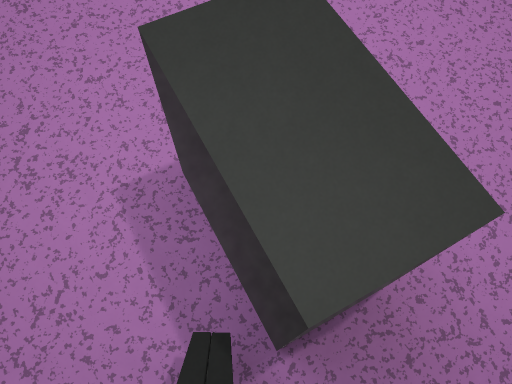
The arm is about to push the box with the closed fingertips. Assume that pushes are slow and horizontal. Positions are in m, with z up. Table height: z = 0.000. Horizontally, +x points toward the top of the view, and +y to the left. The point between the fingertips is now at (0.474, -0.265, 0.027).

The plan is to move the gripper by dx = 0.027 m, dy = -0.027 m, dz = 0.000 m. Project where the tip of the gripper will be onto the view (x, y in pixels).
(299, 256)

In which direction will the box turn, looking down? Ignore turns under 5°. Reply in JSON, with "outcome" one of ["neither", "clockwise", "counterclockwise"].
{"outcome": "counterclockwise"}

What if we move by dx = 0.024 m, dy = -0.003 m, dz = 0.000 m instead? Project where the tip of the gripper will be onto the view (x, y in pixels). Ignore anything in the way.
(223, 264)
